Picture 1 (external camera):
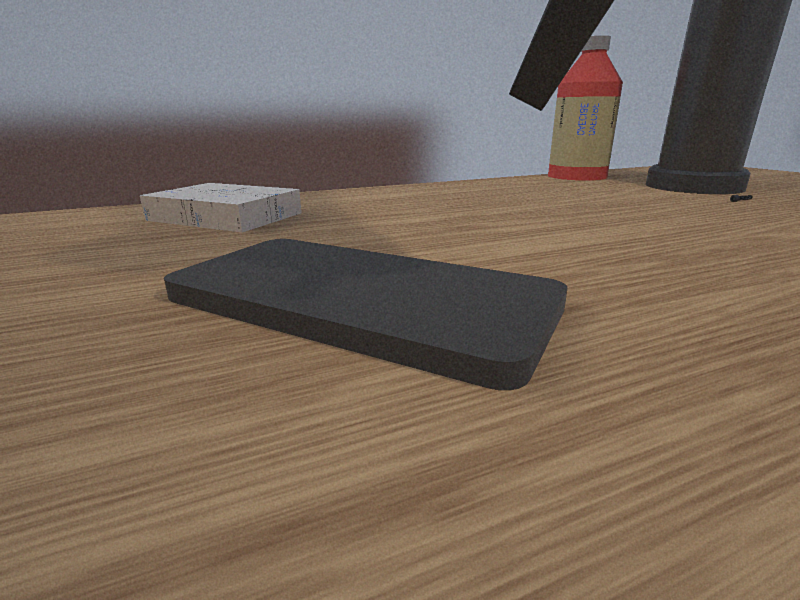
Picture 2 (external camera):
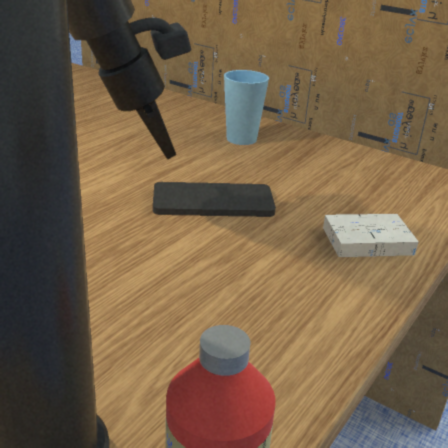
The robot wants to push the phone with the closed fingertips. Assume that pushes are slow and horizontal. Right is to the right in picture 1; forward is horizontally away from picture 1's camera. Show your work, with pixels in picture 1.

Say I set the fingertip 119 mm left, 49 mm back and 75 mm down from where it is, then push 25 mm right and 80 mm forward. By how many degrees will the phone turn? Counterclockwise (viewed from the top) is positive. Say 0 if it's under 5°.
Center of mass: [358, 290]
Path: [180, 350] to [304, 270]
Looking along the push, its line passes 36 mm left of the center of mass.
Pushing on the left turns it clockwise.
Answer: -33
